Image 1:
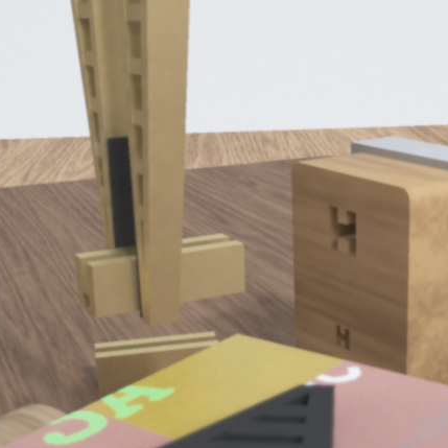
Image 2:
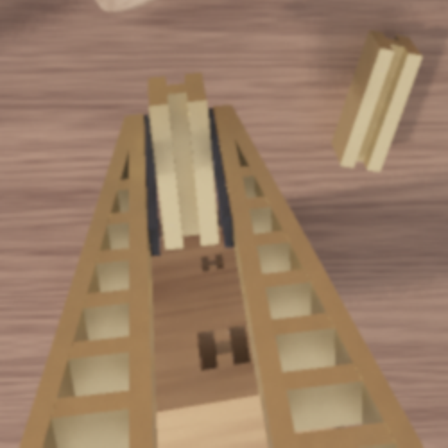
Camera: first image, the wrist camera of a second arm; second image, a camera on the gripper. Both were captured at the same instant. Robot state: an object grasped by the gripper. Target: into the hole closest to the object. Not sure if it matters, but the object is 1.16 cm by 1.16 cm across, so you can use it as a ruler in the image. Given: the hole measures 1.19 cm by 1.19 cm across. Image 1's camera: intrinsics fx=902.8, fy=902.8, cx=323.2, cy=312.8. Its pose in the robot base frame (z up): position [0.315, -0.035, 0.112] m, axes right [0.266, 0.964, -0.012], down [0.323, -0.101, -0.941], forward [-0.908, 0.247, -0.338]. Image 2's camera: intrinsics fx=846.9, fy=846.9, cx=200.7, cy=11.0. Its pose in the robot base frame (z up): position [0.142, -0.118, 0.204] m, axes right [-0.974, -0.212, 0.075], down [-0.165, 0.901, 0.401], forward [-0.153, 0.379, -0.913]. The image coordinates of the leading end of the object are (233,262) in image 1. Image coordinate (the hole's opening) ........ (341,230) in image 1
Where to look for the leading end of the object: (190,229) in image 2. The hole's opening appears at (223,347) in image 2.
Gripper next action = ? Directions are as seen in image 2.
Swing the object's tail end 4° left, pivoting on its tip. Shift the object 2.5 mm right and 1.6 mm toward the camera. Then slide it straight in.

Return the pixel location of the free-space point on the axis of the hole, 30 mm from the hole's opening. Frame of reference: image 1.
(244,250)

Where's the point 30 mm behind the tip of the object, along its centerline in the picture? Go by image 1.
(113,281)

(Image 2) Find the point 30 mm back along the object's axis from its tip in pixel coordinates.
(178,115)

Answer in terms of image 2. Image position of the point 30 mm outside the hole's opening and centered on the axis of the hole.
(205,248)

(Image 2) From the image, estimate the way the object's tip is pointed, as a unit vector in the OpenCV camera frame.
[0.08, 0.90, 0.42]

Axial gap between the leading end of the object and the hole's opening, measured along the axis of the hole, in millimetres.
34.7 mm

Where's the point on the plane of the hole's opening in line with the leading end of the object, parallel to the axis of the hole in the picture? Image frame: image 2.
(212,344)

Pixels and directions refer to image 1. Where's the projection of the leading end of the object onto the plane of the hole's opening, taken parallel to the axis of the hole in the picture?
(347,238)

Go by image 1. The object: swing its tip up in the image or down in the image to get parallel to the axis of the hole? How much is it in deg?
up, 2°
